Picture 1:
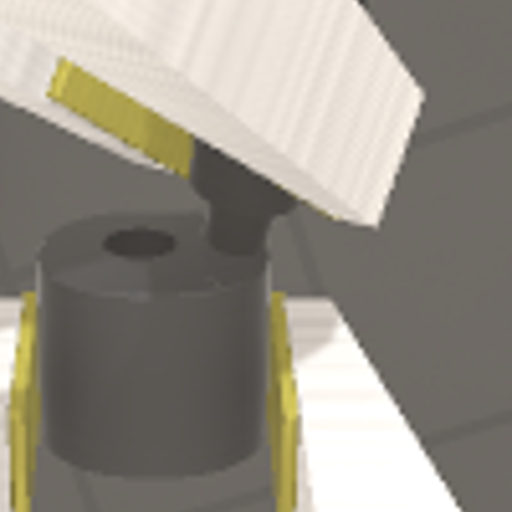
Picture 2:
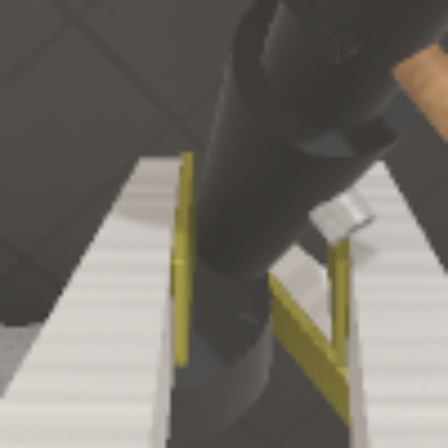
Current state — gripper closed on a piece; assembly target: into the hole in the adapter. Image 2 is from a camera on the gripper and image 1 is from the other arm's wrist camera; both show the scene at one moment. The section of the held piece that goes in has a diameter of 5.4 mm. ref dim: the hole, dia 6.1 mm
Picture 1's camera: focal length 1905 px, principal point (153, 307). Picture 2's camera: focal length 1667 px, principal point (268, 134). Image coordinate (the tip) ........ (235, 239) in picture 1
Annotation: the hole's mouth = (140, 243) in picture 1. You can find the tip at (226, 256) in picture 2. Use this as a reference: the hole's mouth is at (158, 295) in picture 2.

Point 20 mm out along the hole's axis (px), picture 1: (139, 2)
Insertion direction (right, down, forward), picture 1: [0.00, 0.91, 0.42]
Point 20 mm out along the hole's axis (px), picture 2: (147, 201)
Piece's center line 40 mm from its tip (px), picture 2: (331, 63)
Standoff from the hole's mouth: 0.7 mm
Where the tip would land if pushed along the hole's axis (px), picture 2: (226, 259)
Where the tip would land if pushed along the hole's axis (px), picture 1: (235, 247)
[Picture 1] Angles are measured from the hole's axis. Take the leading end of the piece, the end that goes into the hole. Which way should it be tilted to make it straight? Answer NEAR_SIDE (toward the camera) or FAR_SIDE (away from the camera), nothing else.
NEAR_SIDE
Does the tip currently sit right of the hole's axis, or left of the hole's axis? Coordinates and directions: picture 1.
Right
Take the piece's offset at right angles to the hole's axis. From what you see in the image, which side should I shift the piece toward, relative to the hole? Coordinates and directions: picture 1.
The left
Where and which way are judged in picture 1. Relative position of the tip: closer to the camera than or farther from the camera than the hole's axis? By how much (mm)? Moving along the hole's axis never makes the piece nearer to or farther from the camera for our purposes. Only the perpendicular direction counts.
Closer, 0.8 mm
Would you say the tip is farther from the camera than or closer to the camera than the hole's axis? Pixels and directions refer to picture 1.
Closer
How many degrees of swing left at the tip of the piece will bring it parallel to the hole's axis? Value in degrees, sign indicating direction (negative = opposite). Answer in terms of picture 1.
-9
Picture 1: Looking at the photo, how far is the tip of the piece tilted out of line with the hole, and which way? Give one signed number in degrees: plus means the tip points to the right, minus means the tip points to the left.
-9°
